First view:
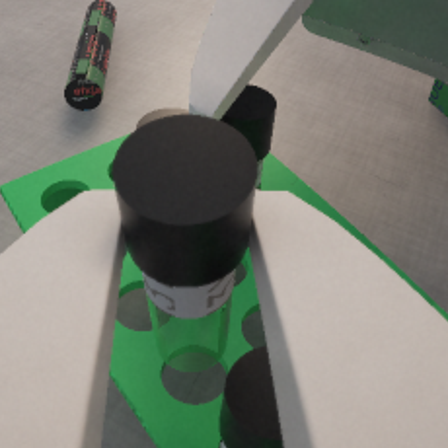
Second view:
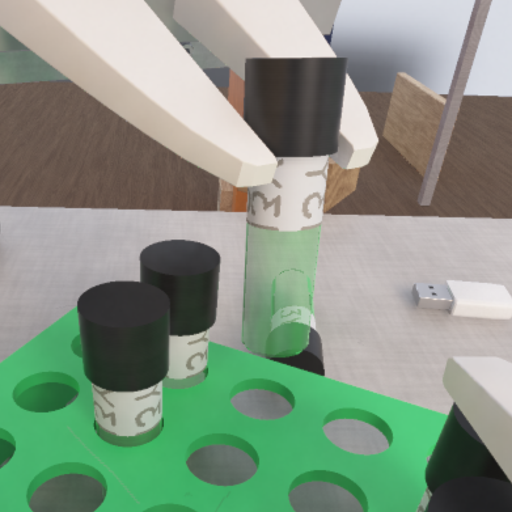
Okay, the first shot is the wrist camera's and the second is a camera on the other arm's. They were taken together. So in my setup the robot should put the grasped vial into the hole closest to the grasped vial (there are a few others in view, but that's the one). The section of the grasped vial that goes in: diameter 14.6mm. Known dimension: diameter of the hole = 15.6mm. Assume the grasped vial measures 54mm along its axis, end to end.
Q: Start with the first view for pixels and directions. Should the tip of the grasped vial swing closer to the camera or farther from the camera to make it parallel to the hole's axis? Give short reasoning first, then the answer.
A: If it were straight, the grasped vial would be seen about 31° from end-on
It's seen about 22° from end-on
Its tail end leans 31 - 22 = 9° closer to the camera, so its tip points farther from the camera
Answer: Closer

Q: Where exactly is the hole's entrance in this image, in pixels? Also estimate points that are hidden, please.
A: (194, 374)

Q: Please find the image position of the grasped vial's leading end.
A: (191, 340)

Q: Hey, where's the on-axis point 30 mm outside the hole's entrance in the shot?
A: (199, 298)

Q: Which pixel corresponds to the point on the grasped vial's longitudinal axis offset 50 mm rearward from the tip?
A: (185, 187)

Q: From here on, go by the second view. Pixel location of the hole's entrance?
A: (262, 398)

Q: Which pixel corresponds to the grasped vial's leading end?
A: (274, 344)

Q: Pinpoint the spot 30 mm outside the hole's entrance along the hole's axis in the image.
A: (279, 284)

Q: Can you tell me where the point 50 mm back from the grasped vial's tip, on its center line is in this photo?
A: (294, 86)

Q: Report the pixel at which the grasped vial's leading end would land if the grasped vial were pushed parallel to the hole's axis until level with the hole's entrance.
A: (266, 396)

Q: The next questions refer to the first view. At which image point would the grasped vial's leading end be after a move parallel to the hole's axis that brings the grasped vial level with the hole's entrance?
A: (189, 374)
